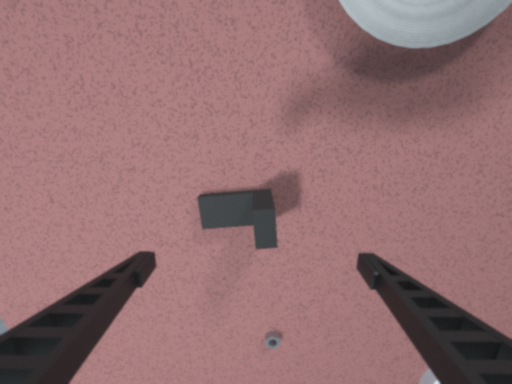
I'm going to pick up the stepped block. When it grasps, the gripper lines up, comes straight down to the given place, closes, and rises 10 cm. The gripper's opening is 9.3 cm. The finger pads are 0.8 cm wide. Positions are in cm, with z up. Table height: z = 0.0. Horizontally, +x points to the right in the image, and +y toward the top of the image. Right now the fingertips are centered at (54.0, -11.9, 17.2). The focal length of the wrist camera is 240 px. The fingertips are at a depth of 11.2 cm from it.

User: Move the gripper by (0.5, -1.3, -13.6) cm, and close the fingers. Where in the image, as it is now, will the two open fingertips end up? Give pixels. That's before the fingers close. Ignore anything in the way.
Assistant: (215, 197) and (306, 198)

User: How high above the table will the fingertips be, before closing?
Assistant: 3.6 cm

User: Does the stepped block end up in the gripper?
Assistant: Yes

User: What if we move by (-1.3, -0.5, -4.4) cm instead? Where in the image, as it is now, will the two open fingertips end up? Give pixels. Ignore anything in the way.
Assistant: (164, 228) and (308, 230)

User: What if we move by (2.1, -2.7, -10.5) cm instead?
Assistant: (228, 222) and (330, 223)
